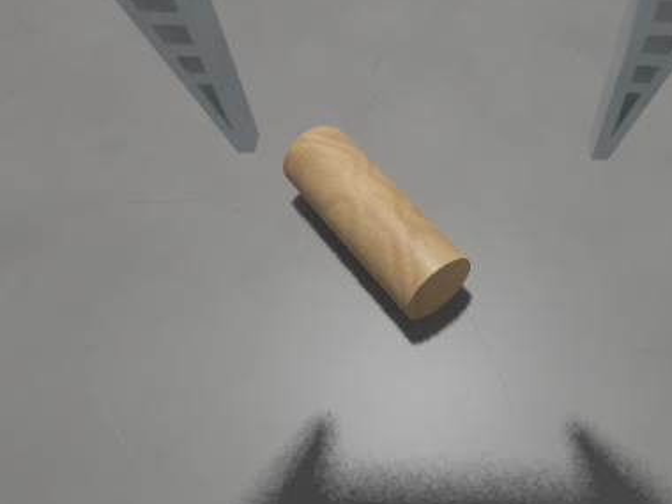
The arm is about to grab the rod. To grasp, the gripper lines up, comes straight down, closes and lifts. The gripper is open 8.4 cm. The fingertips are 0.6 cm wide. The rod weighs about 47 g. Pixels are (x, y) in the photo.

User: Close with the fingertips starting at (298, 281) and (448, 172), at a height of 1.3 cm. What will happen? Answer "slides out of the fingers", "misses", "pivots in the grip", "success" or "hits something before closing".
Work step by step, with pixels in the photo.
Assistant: Way in: clear.
The fingers overlap it by 2.1 cm from their tips.
Width at the pads: 3.2 cm
Once gripped, the pads press on it head-on.
Weight: about 47 g
Center of mass: (373, 217), 0.2 cm horizontally from the middle of where it's gripped
The pads can hold that.
Answer: success
